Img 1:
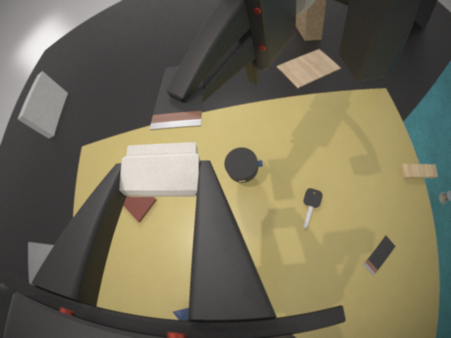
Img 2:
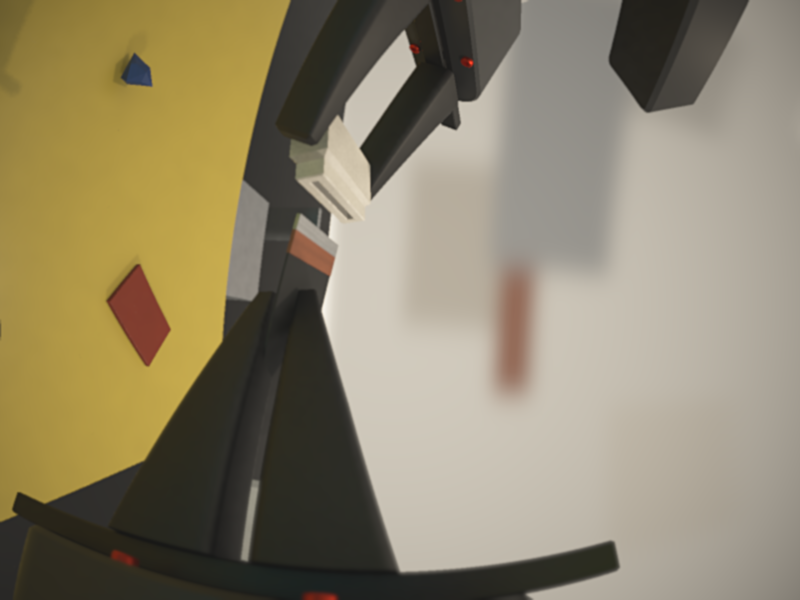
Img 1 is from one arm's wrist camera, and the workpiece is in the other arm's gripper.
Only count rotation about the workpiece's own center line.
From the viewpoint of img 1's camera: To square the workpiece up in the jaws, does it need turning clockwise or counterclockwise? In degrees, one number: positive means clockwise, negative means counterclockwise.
-11
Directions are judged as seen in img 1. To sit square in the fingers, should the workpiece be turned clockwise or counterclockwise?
counterclockwise
